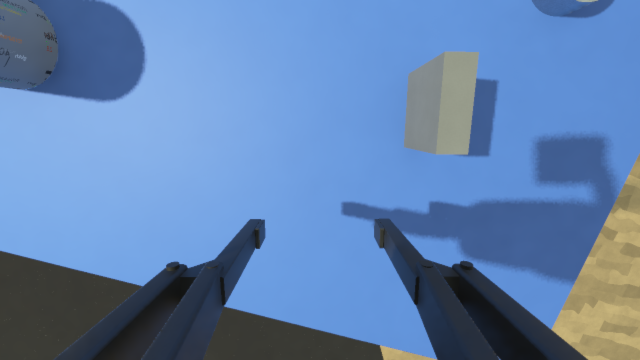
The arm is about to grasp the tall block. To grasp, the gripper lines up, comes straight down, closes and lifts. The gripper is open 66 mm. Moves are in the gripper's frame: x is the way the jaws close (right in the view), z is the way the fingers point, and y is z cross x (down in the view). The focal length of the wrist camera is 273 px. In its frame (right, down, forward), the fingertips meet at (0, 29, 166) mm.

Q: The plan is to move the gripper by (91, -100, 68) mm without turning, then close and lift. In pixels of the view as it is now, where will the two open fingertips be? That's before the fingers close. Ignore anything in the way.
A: (393, 75) and (477, 75)

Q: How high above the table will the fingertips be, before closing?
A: 17 mm

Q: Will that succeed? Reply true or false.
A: true
